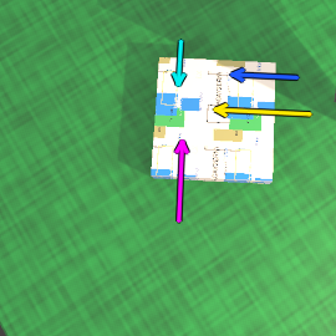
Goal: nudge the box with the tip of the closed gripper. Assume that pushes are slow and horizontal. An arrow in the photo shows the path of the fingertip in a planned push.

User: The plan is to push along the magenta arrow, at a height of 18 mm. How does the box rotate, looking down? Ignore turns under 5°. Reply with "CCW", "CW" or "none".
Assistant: CW
